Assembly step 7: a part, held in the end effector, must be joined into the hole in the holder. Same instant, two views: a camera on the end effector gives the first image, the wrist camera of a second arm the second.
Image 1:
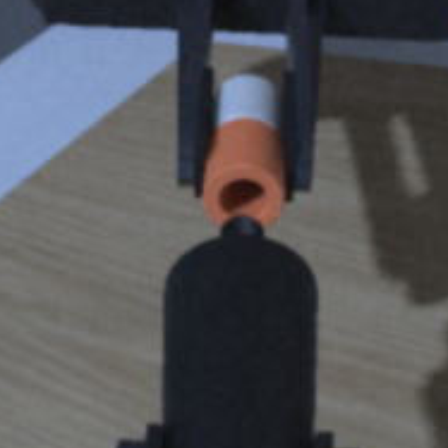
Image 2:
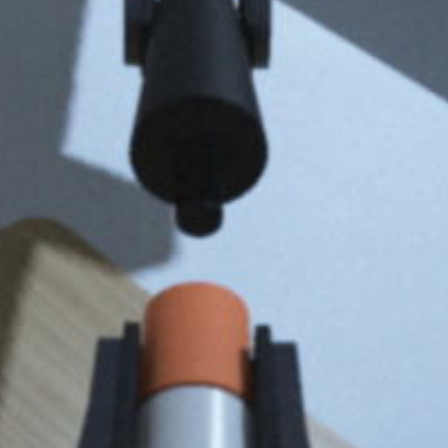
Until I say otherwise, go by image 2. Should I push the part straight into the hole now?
No. Move the part 4.5 mm to the far side. Then guide it straight in.
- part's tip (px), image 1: [241, 232]
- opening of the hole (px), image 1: [243, 200]
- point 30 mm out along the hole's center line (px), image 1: [239, 298]
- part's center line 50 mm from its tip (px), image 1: [238, 441]
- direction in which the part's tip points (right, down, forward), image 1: [0.05, -0.44, 0.90]
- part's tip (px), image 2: [199, 221]
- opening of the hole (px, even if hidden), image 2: [196, 317]
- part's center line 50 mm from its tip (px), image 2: [197, 62]
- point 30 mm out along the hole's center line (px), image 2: [198, 193]
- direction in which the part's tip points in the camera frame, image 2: [-0.01, 0.44, -0.90]
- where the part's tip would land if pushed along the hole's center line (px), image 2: [198, 296]
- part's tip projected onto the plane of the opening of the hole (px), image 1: [244, 180]
